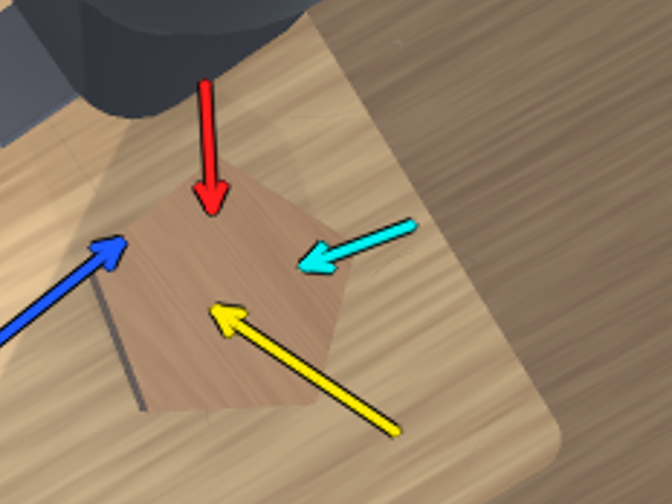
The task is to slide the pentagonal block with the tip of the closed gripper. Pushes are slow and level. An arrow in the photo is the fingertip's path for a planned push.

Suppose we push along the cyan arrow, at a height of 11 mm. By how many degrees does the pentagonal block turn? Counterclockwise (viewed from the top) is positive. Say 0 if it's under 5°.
0
